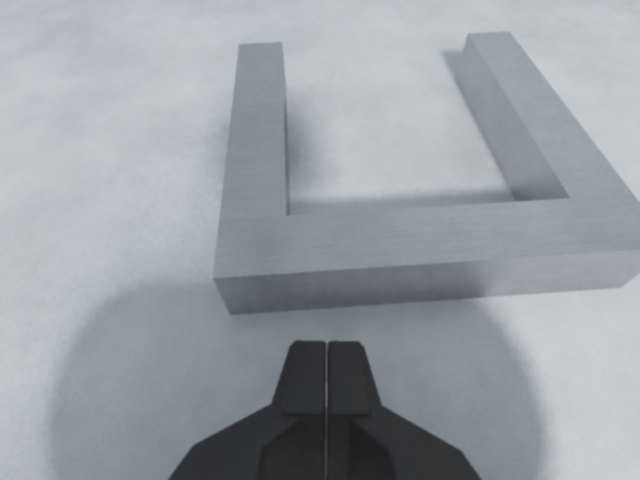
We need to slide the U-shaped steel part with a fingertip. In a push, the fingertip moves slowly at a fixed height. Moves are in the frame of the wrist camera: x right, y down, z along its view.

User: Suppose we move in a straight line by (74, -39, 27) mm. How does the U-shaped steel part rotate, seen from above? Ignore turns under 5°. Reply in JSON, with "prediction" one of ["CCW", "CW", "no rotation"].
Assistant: {"prediction": "CCW"}
